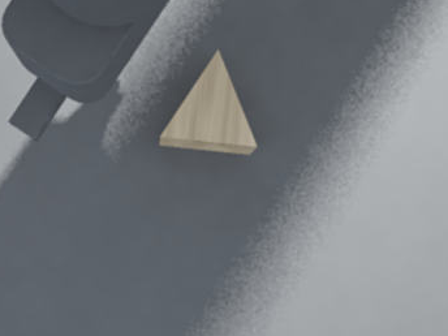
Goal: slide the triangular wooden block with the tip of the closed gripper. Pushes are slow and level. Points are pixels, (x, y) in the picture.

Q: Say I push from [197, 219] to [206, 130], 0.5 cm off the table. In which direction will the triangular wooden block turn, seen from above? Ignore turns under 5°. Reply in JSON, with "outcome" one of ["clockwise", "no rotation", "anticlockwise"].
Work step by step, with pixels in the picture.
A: In the picture, it goes mostly up.
The center of mass is at [209, 116].
The push's line passes through the center of mass.
Pushing up, through the center of mass, slides it with almost no turn.
Answer: {"outcome": "no rotation"}
